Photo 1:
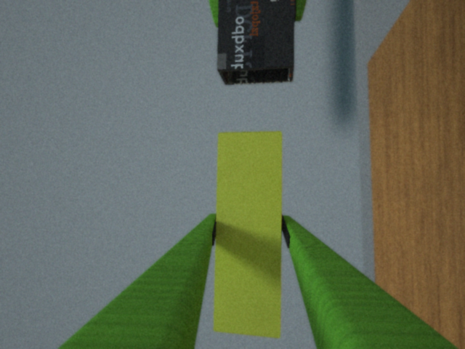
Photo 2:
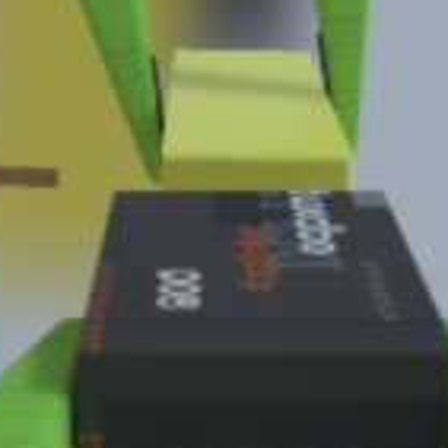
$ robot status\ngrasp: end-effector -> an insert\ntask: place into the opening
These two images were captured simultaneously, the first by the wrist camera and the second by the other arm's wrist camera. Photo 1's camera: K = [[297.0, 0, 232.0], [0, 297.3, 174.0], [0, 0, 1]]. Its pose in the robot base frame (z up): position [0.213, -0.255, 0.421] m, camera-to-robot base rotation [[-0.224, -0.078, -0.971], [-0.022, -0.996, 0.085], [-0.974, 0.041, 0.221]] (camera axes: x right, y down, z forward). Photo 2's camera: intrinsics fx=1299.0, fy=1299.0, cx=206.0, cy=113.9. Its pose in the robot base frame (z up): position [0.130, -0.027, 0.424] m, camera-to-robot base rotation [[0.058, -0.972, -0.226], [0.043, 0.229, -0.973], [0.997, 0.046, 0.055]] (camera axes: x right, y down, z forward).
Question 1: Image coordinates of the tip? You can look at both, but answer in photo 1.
[251, 134]

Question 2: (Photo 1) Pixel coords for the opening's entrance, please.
[256, 76]

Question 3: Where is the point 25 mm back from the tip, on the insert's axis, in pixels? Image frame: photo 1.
[250, 185]

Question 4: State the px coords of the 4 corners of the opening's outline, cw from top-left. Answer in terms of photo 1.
[223, 72], [288, 68], [287, 80], [228, 83]

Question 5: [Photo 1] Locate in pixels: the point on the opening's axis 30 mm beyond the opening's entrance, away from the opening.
[255, 136]

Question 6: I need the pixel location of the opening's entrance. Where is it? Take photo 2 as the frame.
[247, 257]

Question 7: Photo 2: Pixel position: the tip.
[256, 196]

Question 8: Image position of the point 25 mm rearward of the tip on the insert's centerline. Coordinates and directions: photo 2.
[251, 155]

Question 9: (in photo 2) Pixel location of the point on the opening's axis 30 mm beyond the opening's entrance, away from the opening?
[242, 194]

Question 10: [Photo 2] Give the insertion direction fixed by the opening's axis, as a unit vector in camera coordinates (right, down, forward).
[0.00, 0.23, -0.97]

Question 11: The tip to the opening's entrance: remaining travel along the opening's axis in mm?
28.9 mm

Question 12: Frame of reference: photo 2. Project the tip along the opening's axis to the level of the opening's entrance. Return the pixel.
[264, 257]

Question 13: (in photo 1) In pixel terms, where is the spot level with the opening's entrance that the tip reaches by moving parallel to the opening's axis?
[251, 76]

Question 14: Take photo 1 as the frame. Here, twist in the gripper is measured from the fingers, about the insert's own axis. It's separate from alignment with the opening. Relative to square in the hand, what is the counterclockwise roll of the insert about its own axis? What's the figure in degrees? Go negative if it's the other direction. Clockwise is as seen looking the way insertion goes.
9

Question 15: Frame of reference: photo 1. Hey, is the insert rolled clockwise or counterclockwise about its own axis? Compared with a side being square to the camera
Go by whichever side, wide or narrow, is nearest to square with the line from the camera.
Counterclockwise

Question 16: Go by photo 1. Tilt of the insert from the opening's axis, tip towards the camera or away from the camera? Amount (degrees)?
0 degrees

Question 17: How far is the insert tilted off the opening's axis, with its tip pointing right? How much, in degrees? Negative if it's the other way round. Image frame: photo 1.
0

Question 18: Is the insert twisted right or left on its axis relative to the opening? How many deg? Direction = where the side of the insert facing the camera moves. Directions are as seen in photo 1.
1 degree left
